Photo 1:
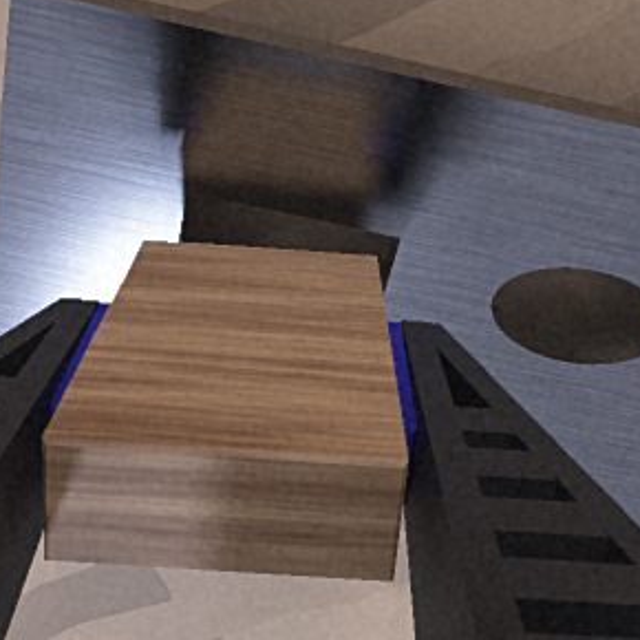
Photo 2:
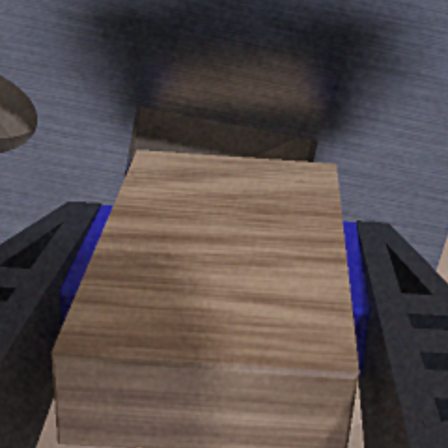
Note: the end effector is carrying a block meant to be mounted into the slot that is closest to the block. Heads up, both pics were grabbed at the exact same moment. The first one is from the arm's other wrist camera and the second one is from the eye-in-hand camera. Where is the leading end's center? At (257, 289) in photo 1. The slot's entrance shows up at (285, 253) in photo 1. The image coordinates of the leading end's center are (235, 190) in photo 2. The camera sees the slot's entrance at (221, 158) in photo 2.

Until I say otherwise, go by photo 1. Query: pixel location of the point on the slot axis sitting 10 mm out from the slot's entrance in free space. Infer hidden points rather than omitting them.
(279, 292)
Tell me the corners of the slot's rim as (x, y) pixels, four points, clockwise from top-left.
(186, 191), (401, 238), (378, 312), (172, 268)
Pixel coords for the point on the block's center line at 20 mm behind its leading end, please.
(244, 373)
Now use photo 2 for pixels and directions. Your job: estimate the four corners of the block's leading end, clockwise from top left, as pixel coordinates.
(140, 151), (333, 164), (325, 227), (140, 214)
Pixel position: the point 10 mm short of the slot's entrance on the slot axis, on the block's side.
(217, 185)
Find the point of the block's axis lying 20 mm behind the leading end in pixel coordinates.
(223, 274)
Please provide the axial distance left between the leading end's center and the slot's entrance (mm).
10.5 mm
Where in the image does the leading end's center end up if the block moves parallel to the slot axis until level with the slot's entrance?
(237, 162)
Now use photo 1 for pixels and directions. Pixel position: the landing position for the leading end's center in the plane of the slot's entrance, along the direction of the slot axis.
(265, 249)
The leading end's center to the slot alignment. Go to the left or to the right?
right
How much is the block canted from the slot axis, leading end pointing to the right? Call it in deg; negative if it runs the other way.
-1
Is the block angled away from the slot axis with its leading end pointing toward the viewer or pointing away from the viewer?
away
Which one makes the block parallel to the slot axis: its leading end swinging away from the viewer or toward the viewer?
toward
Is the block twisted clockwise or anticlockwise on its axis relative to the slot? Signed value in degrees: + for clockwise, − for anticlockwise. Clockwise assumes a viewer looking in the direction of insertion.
-8
